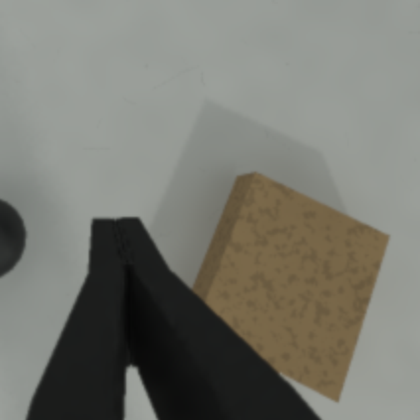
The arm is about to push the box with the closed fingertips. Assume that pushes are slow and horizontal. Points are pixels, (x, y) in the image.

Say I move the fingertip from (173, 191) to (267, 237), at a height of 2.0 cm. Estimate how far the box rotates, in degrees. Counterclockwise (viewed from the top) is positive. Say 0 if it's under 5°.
-7

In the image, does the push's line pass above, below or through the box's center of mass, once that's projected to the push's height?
Above it

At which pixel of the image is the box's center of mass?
(281, 277)

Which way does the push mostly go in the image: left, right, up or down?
right
